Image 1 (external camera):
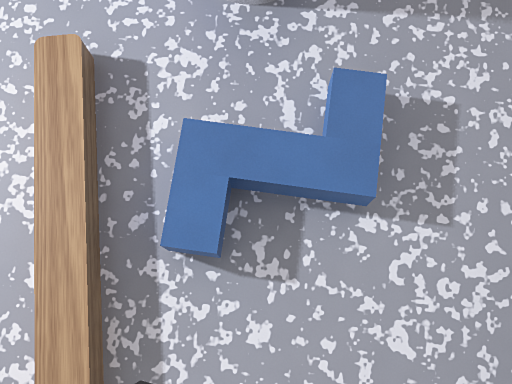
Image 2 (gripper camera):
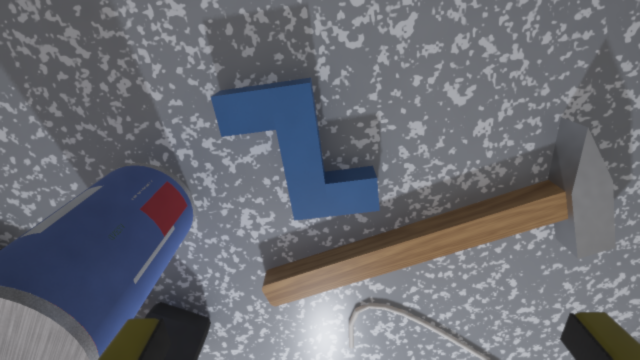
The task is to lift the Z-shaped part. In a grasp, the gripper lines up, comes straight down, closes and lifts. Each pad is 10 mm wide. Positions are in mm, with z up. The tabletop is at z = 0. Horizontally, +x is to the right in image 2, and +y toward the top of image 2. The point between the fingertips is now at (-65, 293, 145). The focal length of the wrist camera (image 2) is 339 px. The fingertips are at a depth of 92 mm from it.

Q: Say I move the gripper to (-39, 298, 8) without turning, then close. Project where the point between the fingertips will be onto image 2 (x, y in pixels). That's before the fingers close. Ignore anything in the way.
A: (381, 146)

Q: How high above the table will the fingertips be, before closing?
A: 8 mm

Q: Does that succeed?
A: No.

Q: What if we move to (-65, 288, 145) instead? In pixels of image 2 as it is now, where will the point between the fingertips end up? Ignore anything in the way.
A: (363, 343)

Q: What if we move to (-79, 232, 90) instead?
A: (316, 327)

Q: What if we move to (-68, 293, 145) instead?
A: (354, 328)
